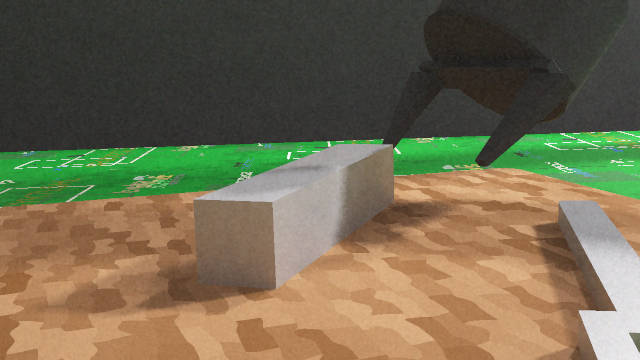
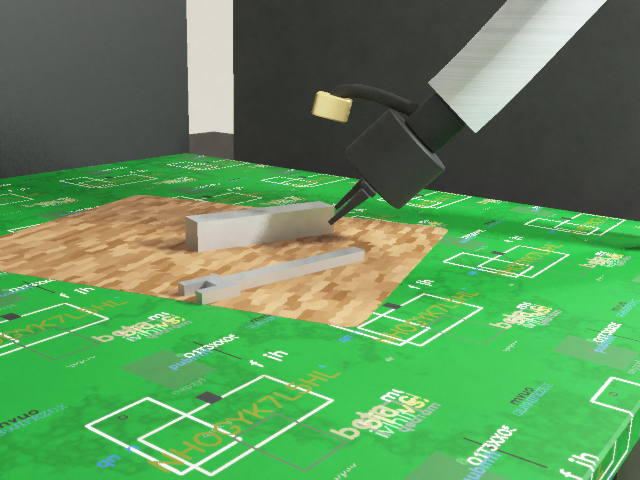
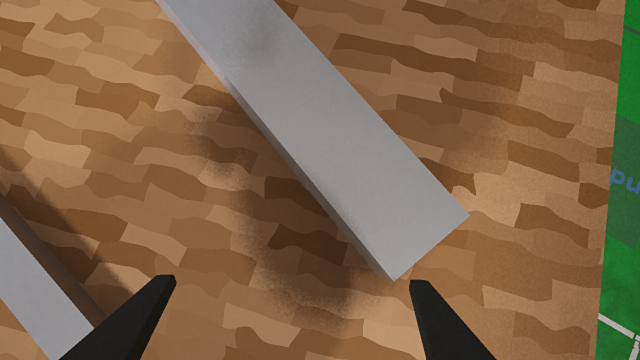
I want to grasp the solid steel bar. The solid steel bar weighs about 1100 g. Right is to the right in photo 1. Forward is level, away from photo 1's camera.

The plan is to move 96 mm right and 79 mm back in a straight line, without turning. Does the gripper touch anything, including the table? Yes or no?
No
